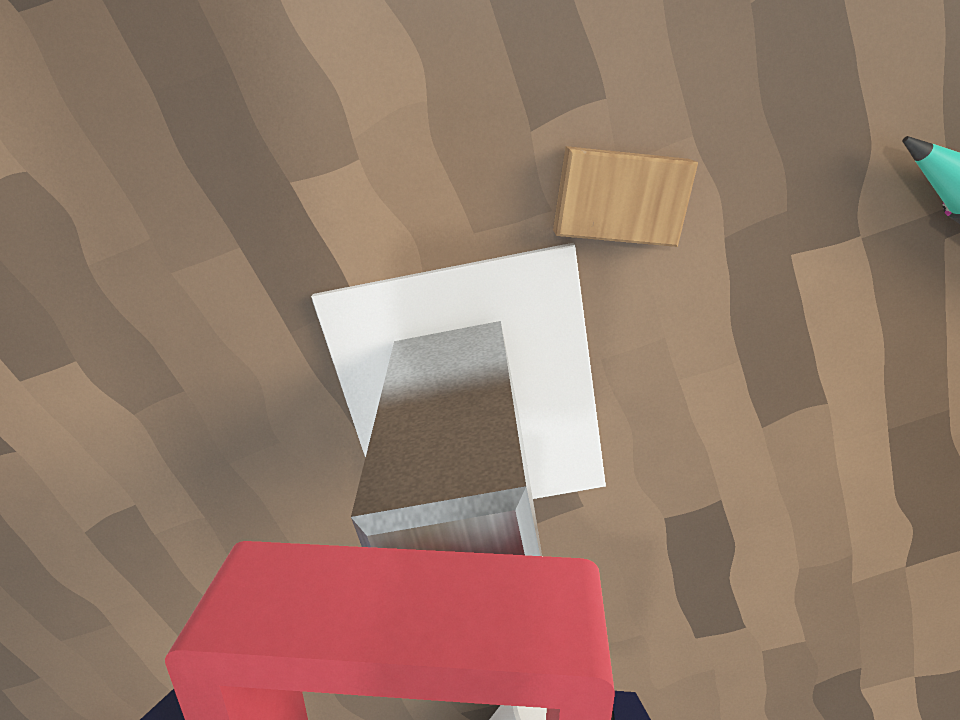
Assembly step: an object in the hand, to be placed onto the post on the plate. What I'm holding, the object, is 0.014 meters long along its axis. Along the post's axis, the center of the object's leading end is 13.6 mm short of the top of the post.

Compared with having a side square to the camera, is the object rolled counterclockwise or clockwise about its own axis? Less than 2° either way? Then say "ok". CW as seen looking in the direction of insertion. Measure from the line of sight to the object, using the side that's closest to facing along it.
counterclockwise
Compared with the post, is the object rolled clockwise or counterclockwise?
clockwise
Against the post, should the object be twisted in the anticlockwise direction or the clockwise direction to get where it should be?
anticlockwise
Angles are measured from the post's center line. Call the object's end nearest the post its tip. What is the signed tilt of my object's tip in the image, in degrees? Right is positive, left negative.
6°
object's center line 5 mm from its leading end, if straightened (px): (417, 711)
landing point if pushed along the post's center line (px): (426, 585)
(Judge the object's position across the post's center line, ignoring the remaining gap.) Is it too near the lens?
No
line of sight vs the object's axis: 54°
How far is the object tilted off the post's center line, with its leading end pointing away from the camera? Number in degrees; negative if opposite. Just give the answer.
-1
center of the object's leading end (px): (420, 671)
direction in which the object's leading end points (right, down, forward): [0.07, -0.45, 0.89]
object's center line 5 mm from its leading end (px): (413, 711)
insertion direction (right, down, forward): [-0.03, -0.44, 0.90]
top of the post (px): (456, 578)
